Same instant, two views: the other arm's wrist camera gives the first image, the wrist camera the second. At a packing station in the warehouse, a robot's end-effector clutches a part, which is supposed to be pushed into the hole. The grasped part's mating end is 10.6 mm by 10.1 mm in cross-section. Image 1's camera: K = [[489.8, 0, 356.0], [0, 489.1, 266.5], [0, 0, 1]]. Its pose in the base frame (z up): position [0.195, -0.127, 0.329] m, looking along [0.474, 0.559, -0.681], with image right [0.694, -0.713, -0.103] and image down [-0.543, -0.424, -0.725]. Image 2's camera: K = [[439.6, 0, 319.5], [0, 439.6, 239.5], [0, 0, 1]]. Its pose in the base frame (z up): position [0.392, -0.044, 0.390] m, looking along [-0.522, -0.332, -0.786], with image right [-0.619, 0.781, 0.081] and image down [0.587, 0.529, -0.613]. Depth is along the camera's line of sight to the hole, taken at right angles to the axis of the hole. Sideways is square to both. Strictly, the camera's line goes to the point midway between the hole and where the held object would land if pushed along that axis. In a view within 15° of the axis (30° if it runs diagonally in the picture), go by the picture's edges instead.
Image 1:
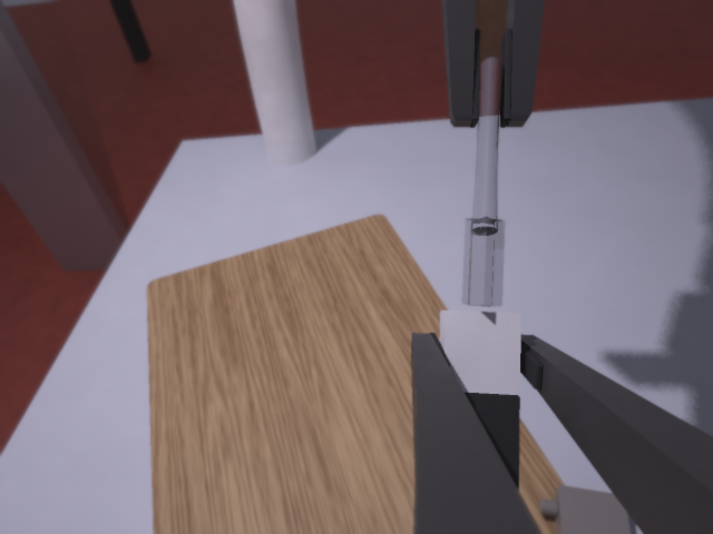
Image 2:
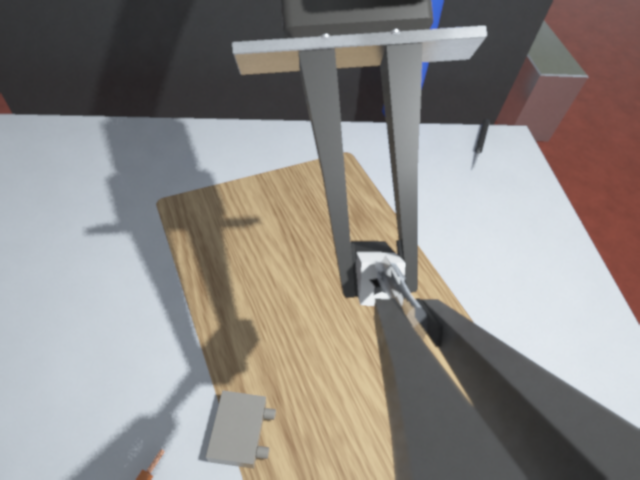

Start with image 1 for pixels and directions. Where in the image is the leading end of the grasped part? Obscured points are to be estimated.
(481, 305)
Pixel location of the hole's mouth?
(477, 311)
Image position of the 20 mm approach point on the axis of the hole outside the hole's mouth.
(478, 243)
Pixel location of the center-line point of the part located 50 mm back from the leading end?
(487, 129)
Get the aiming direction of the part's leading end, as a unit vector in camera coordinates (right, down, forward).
[-0.07, 0.99, -0.11]
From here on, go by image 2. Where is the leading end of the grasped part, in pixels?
(384, 266)
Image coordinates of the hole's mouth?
(382, 284)
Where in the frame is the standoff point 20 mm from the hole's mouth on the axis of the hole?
(390, 297)
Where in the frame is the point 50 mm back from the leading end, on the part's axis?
(404, 306)
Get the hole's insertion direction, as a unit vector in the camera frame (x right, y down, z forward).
[-0.02, -0.19, 0.98]
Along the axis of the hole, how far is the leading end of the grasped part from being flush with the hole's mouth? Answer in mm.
1.6 mm
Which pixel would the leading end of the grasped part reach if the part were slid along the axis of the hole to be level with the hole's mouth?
(383, 265)
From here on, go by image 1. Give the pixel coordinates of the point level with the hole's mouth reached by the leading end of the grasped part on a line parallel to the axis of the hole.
(481, 311)
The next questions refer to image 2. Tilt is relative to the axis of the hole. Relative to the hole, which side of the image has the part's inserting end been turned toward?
Right
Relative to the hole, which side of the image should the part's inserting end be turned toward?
Left
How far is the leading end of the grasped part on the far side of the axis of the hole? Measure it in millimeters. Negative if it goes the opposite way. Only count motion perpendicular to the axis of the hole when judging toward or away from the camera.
-7.4
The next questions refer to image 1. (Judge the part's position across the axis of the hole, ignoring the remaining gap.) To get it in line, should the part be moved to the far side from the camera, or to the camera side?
To the far side from the camera, 9.0 mm.
